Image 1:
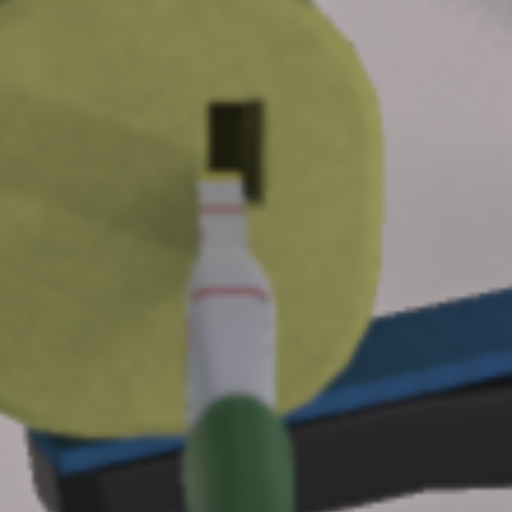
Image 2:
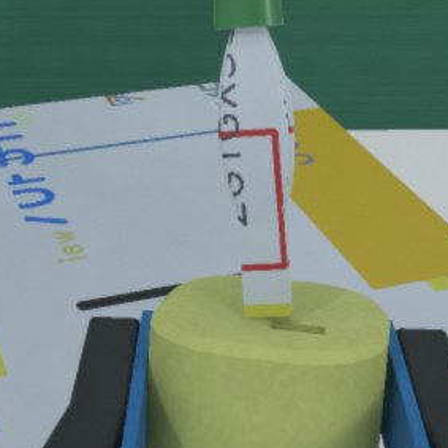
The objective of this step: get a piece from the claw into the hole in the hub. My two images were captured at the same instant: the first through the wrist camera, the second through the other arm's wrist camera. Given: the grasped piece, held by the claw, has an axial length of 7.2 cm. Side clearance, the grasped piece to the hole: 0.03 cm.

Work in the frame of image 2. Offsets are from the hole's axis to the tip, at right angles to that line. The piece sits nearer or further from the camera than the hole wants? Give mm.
Further, 1.0 mm.
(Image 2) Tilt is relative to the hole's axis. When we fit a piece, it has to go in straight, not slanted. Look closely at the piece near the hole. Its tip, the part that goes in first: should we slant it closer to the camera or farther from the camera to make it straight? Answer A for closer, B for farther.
B
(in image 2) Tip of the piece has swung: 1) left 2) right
2
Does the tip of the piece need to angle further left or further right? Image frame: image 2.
Further left
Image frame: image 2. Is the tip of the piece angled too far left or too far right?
Too far right
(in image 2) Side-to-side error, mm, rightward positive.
-2.7 mm
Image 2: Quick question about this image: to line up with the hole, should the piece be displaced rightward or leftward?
It should be displaced rightward.
